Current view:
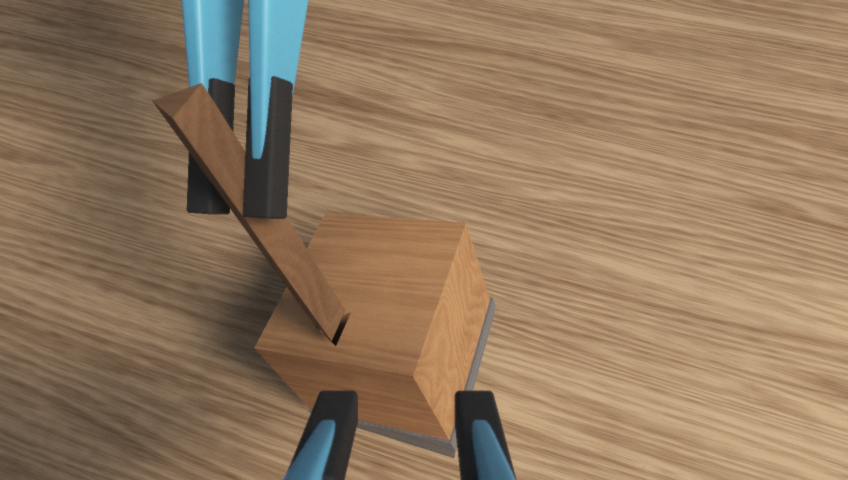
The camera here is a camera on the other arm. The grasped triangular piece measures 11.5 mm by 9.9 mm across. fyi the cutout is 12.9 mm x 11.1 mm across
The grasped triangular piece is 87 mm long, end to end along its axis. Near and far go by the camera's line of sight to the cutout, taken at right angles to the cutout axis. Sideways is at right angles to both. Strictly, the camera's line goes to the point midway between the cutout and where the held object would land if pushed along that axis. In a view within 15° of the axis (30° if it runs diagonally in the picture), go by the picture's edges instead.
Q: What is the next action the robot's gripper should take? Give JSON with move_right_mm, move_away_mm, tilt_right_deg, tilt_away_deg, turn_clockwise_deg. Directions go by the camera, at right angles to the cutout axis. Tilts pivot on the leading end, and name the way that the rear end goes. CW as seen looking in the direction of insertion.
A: {"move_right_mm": 0.4, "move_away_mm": -0.1, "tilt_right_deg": 0, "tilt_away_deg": 0, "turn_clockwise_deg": 0}
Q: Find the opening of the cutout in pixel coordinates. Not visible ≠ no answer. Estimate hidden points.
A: (333, 327)
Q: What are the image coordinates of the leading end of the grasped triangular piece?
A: (329, 323)
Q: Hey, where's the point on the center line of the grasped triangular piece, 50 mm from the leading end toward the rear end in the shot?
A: (257, 218)
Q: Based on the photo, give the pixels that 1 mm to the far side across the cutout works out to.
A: 2.4
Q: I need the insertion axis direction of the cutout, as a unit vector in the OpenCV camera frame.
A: [0.26, 0.64, 0.73]
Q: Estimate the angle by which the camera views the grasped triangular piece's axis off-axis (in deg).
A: 40 degrees
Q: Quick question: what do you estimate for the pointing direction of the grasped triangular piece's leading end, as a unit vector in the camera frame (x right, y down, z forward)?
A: [0.25, 0.64, 0.73]
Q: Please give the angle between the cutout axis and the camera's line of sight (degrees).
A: 40 degrees
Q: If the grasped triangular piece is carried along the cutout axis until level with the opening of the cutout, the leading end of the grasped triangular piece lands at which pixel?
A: (332, 328)
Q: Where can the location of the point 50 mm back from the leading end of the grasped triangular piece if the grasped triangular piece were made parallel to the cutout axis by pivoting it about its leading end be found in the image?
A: (256, 218)
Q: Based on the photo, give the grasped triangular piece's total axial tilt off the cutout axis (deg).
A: 0 degrees
